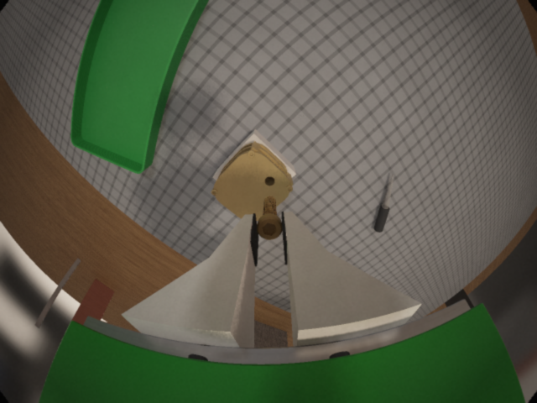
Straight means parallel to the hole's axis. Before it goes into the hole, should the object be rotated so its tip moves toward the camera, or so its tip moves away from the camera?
It should be rotated so its tip moves toward the camera.
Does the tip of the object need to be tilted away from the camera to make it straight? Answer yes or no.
no
